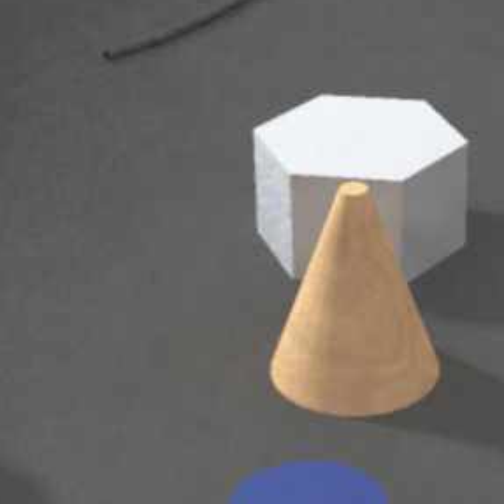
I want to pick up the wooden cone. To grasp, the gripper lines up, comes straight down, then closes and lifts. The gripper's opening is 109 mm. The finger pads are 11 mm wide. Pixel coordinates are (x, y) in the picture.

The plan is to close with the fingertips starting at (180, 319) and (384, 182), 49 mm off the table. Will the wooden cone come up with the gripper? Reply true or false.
false
